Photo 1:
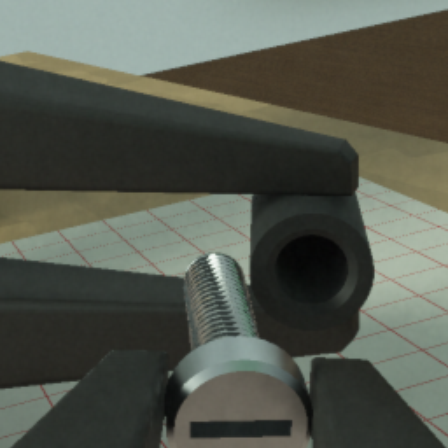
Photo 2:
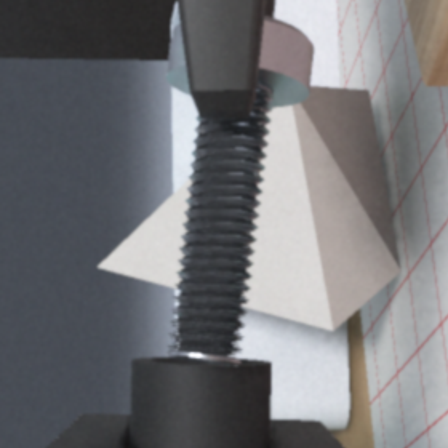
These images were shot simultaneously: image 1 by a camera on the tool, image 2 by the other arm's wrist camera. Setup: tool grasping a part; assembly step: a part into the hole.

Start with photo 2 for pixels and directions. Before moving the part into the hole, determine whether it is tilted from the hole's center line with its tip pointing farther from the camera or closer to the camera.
Closer

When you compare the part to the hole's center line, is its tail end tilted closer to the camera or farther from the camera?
Farther

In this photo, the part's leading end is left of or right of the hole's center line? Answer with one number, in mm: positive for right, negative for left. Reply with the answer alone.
0.2
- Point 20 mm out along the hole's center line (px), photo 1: (318, 333)

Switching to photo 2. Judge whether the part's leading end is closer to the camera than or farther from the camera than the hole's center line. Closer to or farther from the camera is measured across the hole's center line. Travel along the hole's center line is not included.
Closer

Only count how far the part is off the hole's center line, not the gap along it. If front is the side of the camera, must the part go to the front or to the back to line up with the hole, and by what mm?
To the back, 12.5 mm.
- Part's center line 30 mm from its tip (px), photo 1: (236, 403)
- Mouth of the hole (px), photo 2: (201, 361)
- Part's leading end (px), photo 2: (203, 361)
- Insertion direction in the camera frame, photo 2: [-0.02, 1.00, -0.01]

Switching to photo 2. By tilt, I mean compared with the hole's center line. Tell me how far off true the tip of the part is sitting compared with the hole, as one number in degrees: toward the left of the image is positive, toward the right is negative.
6°

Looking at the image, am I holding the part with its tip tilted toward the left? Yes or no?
Yes
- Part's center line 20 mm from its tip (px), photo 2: (227, 171)
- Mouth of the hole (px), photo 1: (311, 272)
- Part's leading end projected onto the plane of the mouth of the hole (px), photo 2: (203, 368)
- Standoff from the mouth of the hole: 0.8 mm
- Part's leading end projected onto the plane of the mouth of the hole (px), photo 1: (213, 277)
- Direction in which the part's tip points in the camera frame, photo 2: [-0.12, 0.98, -0.13]
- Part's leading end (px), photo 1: (213, 279)

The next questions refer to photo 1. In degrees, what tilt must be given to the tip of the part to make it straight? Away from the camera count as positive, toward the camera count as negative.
+6°

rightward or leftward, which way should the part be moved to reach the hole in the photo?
rightward

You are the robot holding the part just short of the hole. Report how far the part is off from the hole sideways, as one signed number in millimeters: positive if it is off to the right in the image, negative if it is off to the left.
-12.5 mm
